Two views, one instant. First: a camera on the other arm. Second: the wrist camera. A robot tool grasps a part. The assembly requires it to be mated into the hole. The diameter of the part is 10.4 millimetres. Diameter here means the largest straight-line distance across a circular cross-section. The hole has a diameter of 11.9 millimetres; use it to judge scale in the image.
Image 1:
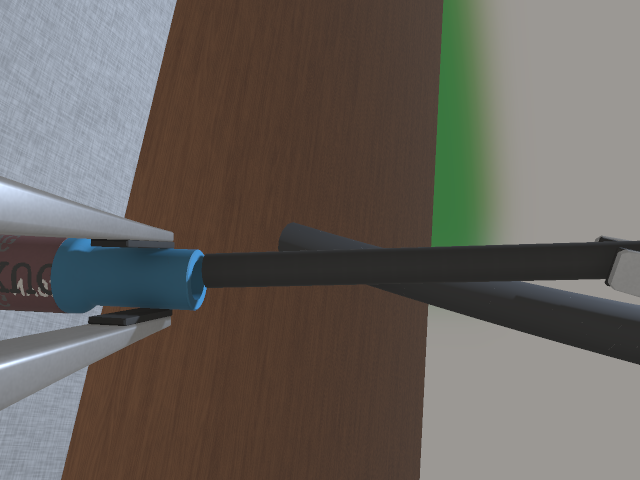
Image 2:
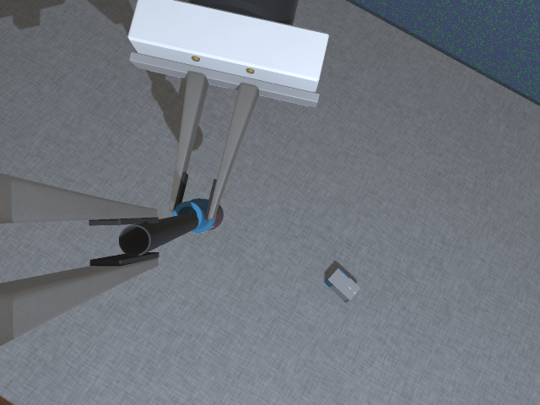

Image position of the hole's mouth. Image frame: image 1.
(198, 280)
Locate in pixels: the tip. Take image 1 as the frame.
(207, 270)
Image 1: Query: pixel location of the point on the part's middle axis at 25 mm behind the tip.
(289, 268)
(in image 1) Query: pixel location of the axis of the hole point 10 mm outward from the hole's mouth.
(231, 281)
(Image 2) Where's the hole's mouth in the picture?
(187, 216)
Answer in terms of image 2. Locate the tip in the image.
(190, 221)
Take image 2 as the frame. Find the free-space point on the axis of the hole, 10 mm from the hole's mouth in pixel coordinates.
(183, 216)
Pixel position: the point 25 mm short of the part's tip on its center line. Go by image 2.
(183, 224)
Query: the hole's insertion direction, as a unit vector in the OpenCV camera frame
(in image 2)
[0.03, 0.02, 1.00]
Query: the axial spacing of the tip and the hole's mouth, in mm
1.8
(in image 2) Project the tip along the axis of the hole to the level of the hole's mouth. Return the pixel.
(190, 221)
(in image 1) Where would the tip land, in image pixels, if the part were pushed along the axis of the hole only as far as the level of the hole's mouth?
(201, 270)
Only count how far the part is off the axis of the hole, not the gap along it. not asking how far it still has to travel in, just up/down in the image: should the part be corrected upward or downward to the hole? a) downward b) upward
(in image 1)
a
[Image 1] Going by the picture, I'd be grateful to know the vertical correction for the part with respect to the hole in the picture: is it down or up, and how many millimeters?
Down, 2.8 mm
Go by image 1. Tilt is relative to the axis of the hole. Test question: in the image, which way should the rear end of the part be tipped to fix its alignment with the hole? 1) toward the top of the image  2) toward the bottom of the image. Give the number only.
2
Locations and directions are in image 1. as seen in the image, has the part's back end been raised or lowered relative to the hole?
it's been raised.
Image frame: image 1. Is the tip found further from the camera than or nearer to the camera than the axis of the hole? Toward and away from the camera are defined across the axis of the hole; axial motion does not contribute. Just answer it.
Further
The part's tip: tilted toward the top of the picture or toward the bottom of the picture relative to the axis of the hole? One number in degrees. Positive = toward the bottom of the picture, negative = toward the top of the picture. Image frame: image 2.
-1
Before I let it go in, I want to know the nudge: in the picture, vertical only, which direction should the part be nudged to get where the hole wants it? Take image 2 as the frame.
Up
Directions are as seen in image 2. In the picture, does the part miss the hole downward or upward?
It misses downward in the picture.
